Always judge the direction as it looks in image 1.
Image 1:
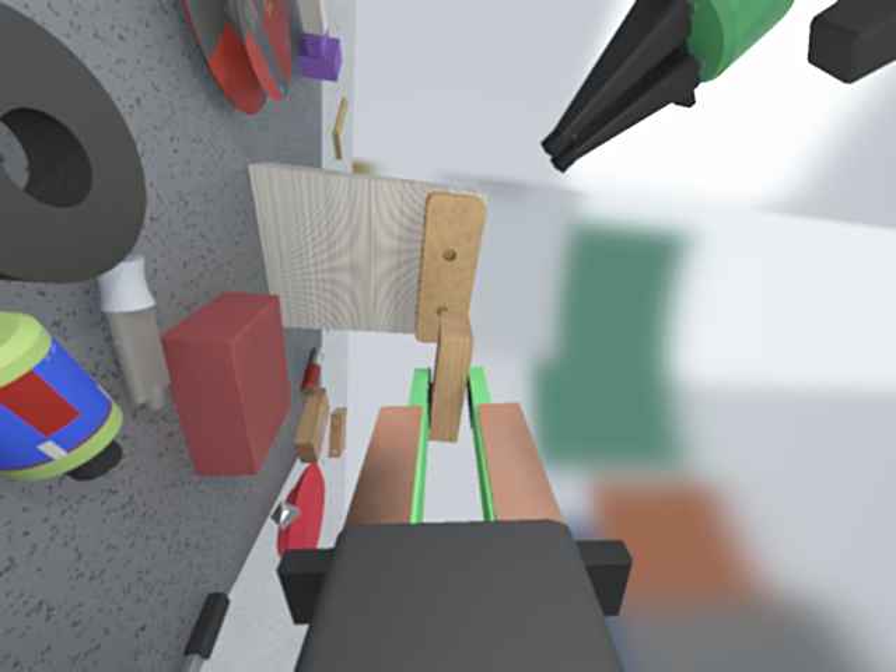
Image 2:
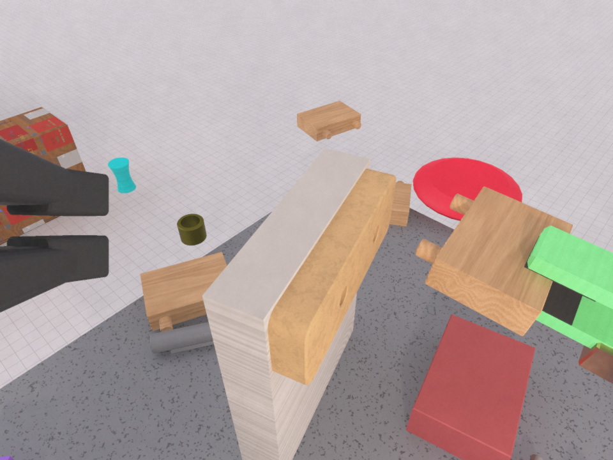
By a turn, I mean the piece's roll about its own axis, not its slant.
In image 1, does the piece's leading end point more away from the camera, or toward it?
away

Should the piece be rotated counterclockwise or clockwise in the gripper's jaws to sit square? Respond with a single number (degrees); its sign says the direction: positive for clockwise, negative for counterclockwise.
-9

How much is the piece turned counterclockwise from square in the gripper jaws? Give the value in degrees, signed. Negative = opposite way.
-9
